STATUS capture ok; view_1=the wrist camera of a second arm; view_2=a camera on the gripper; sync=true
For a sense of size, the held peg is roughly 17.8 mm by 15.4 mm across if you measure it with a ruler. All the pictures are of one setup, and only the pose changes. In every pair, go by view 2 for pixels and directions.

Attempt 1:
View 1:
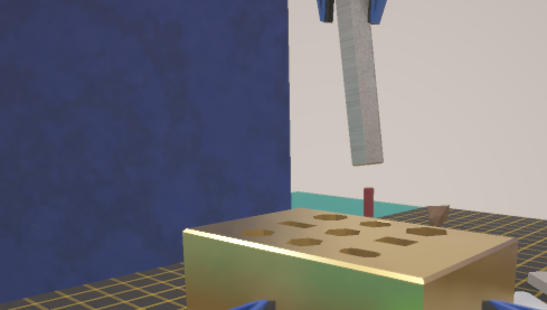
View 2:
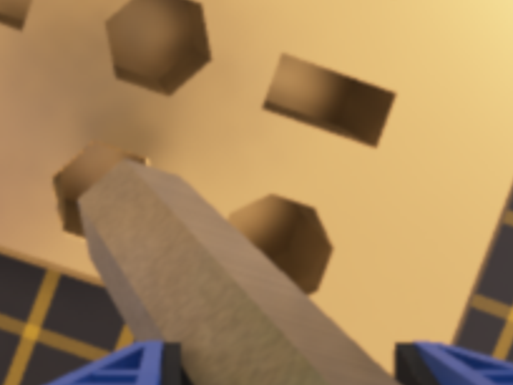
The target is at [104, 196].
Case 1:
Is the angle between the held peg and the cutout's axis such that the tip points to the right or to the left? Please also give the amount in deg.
8° left
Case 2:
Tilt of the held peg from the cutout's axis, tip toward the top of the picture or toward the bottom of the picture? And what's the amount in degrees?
3° up

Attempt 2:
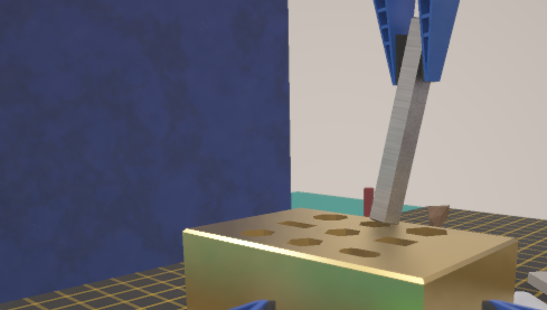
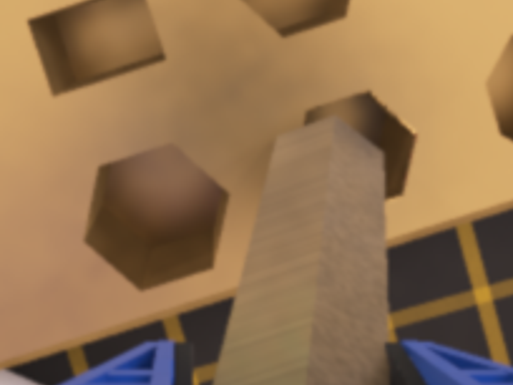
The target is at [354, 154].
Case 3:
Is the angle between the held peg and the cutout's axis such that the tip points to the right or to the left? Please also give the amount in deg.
6° right
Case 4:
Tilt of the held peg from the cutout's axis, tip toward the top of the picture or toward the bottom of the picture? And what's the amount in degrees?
9° up

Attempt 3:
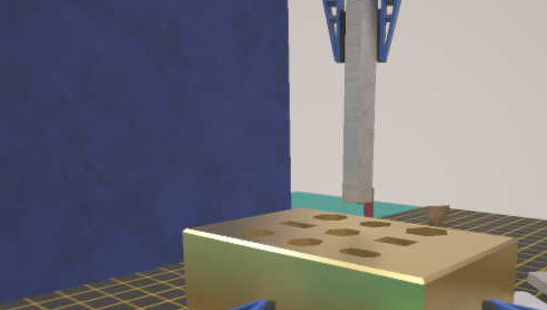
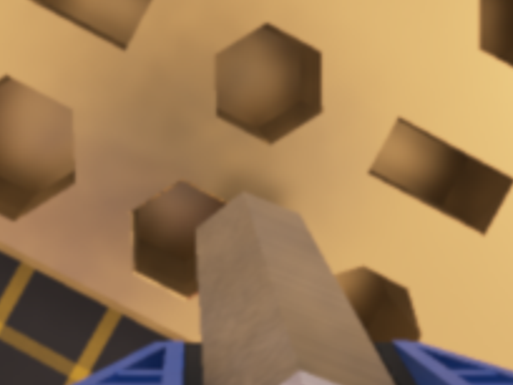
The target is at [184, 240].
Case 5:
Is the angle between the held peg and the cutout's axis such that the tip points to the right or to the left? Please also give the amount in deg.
1° right
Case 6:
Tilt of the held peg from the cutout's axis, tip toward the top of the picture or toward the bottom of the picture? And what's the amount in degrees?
1° up

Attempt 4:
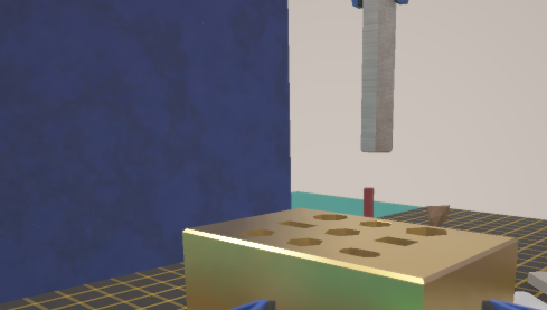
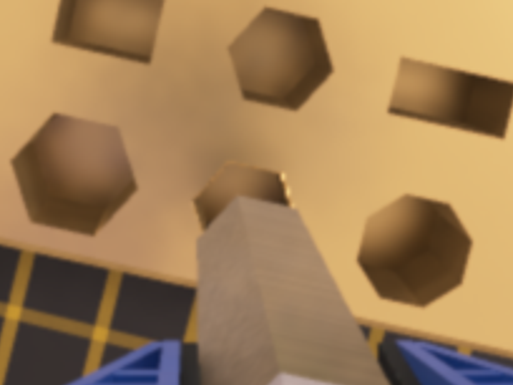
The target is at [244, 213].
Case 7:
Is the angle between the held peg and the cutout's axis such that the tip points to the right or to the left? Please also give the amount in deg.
0°
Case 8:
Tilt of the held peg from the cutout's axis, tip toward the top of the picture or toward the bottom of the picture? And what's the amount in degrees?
0°
